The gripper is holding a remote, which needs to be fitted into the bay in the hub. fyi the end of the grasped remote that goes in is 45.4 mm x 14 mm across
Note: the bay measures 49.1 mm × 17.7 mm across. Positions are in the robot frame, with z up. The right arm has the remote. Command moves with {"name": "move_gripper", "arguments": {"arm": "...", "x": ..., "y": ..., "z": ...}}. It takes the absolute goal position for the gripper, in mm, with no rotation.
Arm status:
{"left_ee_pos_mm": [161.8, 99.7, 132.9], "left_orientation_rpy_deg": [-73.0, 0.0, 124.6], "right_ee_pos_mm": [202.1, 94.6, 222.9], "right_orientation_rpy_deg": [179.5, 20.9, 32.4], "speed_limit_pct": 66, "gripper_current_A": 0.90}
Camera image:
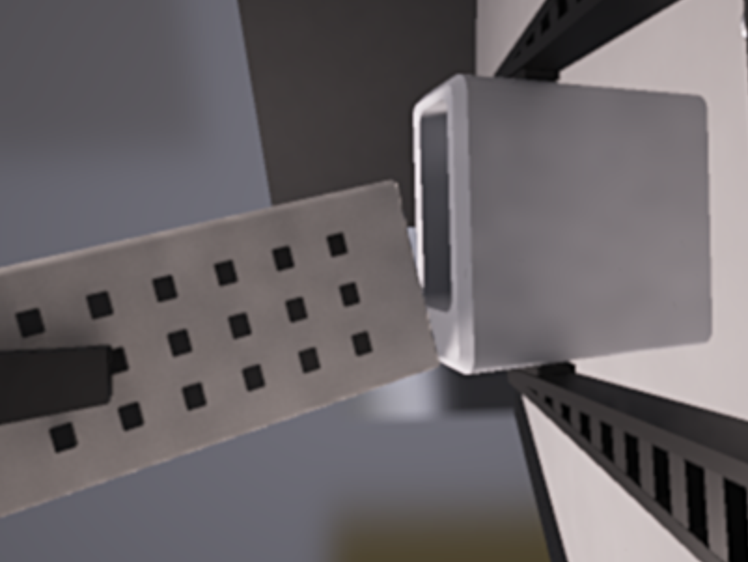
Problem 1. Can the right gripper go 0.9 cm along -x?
{"name": "move_gripper", "arguments": {"arm": "right", "x": 193.1, "y": 94.6, "z": 222.9}}
